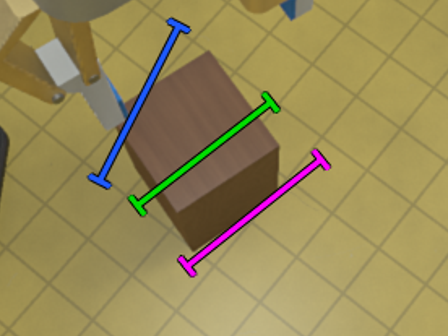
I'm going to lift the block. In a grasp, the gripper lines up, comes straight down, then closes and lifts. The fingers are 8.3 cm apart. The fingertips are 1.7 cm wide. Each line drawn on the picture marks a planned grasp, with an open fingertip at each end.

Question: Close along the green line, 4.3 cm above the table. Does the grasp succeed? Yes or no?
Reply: Yes
